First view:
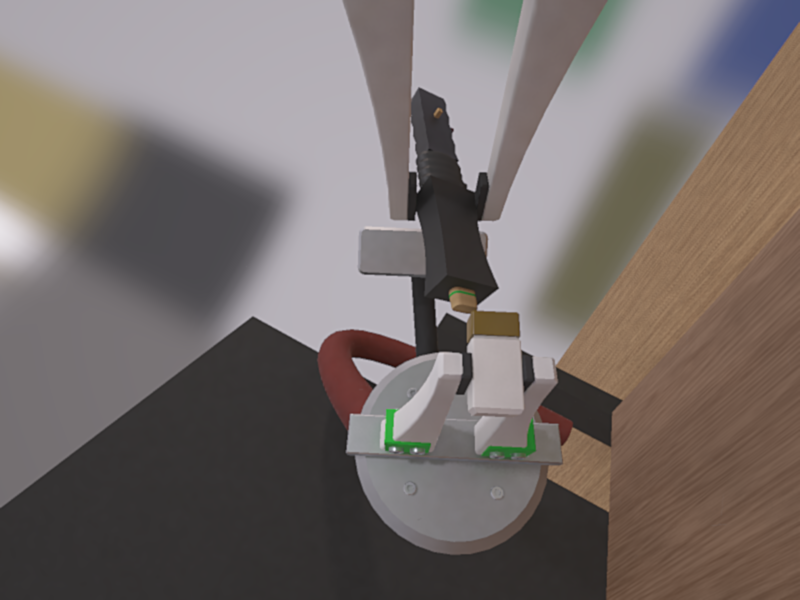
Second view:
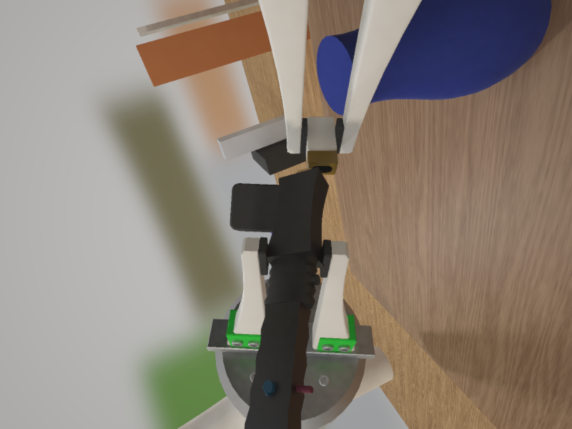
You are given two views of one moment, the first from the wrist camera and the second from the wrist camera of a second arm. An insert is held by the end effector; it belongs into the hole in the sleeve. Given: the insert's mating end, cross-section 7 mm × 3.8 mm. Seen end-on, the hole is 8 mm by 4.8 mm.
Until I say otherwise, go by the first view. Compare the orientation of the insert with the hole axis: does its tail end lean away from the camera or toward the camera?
Away
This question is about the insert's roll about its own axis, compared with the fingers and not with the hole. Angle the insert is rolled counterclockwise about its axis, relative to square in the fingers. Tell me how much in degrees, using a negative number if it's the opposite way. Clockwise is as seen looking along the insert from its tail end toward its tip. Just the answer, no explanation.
28
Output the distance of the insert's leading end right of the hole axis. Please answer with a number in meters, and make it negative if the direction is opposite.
-0.0067
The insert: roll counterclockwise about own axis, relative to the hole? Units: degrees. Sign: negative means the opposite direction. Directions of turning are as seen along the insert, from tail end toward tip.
29
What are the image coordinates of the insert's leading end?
[464, 309]
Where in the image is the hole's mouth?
[492, 316]
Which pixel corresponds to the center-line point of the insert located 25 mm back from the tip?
[450, 232]
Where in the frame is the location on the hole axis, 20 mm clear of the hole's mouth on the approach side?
[490, 245]
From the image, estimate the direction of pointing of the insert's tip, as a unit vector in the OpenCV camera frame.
[0.08, 0.85, -0.52]
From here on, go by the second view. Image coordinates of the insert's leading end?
[305, 172]
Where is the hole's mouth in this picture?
[322, 169]
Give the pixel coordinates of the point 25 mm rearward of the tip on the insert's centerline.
[298, 225]
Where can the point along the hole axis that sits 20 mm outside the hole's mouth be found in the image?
[324, 215]
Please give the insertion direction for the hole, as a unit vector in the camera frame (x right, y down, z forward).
[0.00, -0.90, 0.44]
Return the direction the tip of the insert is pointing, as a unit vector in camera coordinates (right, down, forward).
[0.13, -0.80, 0.59]
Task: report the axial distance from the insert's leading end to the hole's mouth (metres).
0.0017
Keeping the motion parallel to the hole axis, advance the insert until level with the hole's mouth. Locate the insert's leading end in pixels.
[304, 168]
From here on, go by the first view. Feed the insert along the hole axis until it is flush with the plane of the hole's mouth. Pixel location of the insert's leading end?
[464, 315]
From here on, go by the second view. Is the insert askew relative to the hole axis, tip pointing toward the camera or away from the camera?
Away
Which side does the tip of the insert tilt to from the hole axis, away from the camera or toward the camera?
Away
